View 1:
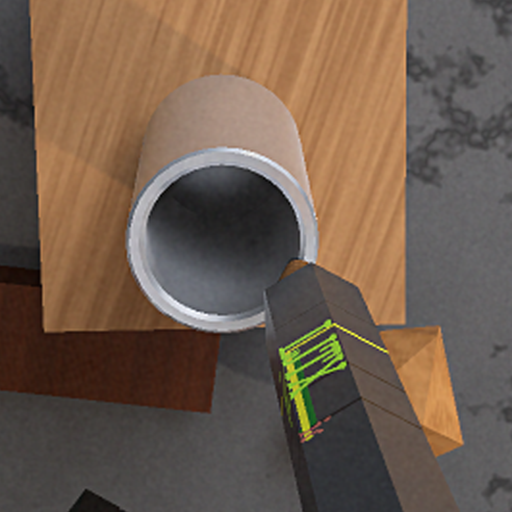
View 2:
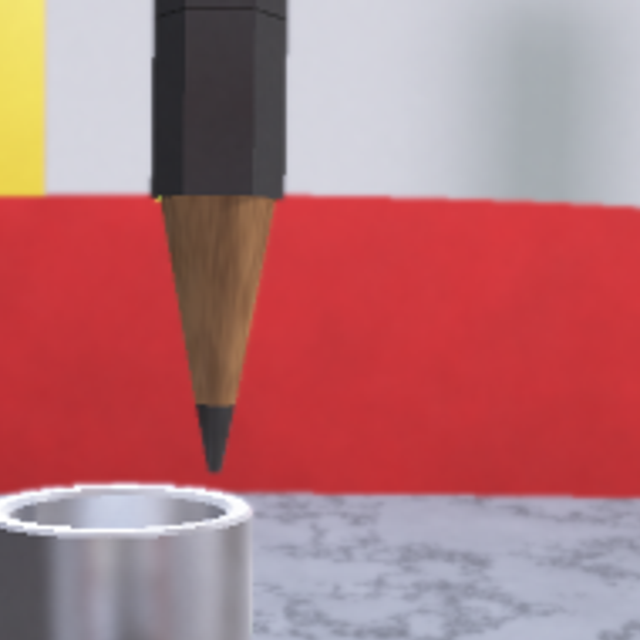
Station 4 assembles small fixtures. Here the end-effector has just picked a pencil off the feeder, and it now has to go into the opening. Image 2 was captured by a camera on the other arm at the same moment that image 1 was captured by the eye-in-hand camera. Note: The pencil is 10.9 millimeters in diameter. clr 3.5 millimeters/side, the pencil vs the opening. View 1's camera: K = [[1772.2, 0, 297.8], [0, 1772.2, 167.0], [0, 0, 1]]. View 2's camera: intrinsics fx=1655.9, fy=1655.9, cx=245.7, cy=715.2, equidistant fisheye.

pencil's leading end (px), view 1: (294, 262)
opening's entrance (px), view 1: (222, 242)
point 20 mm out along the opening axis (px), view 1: (222, 295)
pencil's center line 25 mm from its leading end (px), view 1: (314, 321)
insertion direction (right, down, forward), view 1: [-0.04, -0.23, 0.97]
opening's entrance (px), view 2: (116, 506)
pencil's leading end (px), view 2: (214, 472)
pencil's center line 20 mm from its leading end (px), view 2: (217, 228)
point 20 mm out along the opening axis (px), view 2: (115, 259)
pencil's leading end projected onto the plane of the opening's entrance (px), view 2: (214, 501)
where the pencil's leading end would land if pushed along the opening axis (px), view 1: (293, 255)

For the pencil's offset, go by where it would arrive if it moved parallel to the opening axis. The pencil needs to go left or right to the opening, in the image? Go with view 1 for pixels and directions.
Left

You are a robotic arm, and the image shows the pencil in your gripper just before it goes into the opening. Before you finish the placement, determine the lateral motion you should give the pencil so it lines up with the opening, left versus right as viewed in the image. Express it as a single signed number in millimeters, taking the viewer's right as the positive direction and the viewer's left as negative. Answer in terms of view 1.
-8.0 mm

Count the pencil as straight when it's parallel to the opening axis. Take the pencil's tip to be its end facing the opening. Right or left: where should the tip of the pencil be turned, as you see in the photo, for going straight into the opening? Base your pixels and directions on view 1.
right

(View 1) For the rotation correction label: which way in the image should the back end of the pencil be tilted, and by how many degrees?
Left, 2°

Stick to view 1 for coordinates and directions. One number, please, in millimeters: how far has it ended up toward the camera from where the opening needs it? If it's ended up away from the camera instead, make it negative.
-2.3 mm

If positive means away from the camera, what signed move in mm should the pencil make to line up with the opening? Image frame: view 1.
-2.3 mm

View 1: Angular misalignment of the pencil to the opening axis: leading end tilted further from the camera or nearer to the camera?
further
